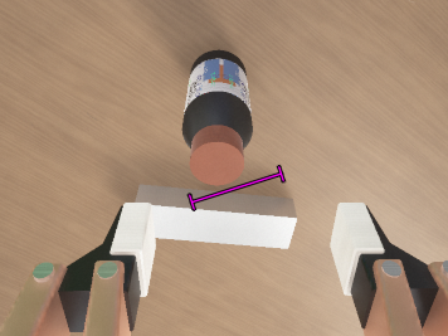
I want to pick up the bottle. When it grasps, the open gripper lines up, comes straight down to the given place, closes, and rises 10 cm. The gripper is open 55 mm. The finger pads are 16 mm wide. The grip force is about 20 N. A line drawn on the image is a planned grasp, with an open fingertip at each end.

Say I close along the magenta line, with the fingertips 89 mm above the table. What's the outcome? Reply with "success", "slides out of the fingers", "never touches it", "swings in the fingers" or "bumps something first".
never touches it
